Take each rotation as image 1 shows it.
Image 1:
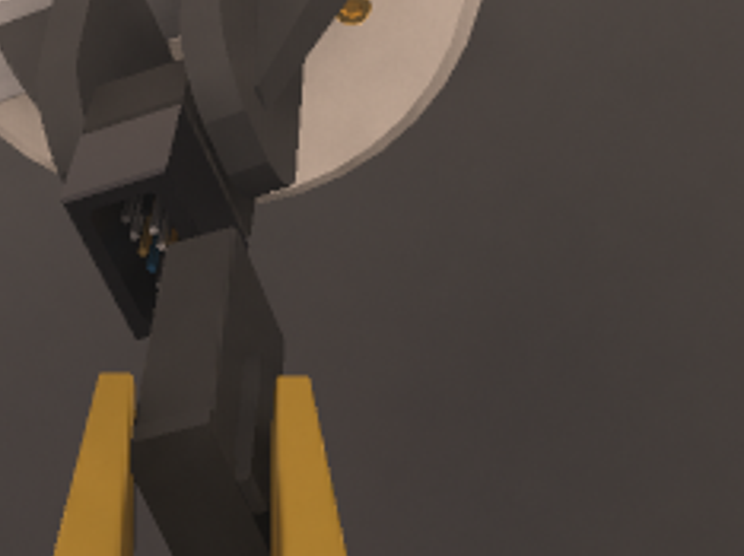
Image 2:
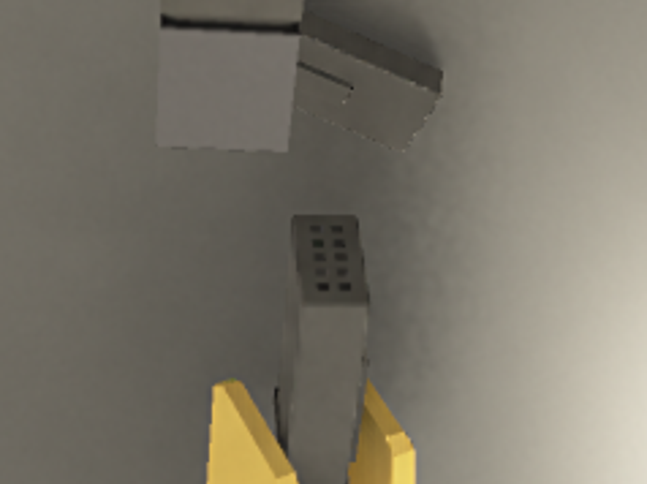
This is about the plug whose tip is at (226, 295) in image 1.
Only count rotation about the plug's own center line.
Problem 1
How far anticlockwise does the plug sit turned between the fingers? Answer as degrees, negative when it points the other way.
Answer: 22

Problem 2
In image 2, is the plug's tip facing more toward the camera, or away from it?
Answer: toward
